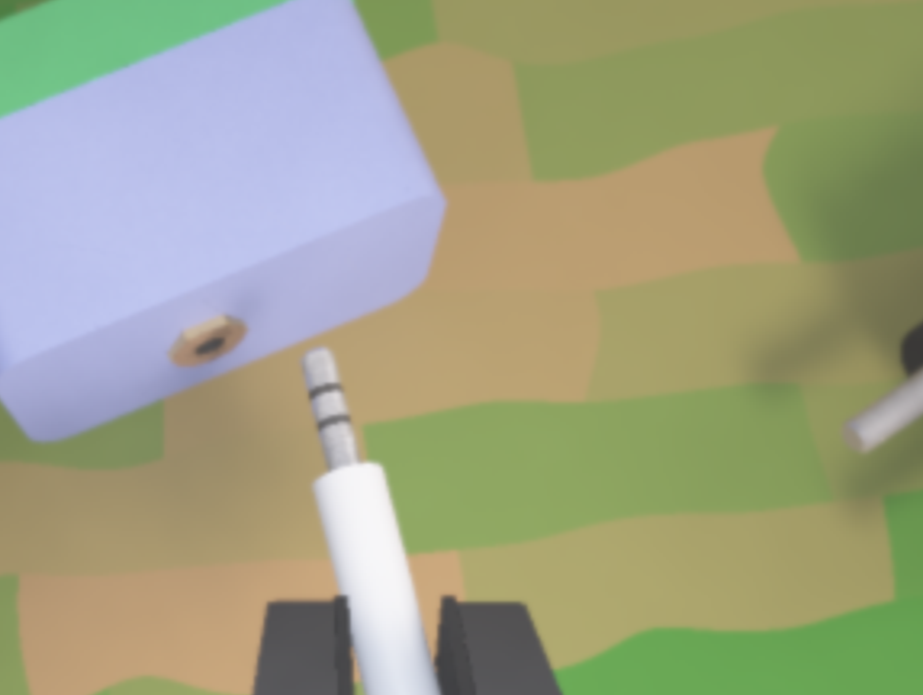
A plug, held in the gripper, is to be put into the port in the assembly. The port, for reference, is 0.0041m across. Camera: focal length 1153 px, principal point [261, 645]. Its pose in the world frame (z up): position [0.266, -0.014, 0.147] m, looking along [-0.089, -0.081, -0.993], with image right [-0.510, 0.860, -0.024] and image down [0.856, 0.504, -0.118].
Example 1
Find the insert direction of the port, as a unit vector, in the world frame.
[-0.60, -0.80, 0.00]

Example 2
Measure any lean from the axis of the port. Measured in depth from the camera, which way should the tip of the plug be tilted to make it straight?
Toward the camera

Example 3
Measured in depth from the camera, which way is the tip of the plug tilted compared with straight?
Away from the camera

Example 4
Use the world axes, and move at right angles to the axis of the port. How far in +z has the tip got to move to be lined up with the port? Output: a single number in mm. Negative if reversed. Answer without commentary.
-17.2

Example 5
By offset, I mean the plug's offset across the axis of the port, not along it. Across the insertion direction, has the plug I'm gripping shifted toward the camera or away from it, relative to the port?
It has shifted toward the camera.

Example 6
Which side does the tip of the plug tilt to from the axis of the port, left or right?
right

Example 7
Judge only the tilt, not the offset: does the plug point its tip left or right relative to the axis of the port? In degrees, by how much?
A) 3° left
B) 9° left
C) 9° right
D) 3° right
C

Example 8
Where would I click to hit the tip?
[315, 353]

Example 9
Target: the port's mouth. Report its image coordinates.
[209, 346]

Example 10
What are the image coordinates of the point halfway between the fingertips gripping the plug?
[392, 628]

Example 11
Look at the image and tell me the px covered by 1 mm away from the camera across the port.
3.1

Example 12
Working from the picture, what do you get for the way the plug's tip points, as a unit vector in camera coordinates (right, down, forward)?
[-0.22, -0.96, 0.19]

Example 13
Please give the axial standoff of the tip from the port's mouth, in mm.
11.8 mm

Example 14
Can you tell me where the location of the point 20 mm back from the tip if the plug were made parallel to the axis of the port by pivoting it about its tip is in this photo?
[392, 526]

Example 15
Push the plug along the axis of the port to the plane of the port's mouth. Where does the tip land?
[271, 254]

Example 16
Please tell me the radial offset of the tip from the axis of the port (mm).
19.1 mm
